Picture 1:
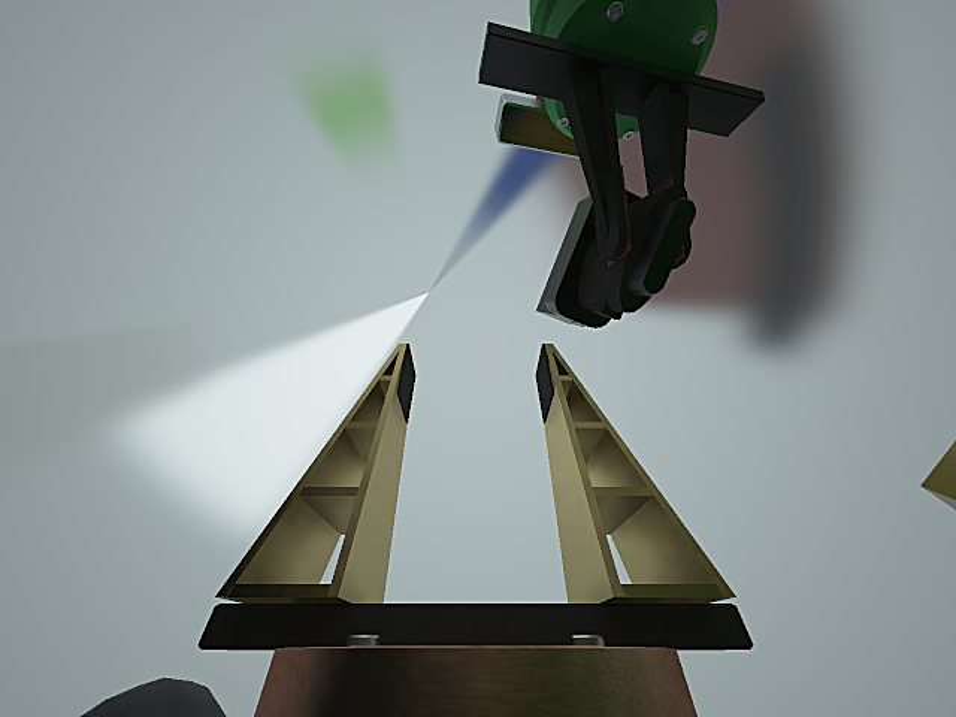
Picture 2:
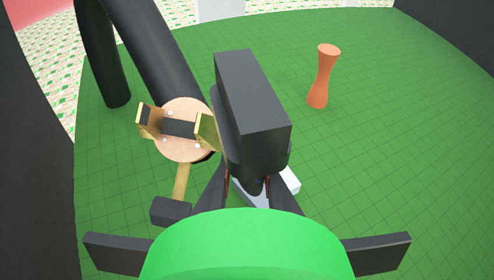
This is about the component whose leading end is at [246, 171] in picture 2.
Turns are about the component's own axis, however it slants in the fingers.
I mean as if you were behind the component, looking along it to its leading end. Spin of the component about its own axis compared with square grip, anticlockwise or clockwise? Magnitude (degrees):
15° anticlockwise

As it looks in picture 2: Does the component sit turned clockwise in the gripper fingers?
No

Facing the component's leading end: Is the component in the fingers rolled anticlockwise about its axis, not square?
No

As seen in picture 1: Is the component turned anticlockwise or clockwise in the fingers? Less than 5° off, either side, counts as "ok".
Clockwise
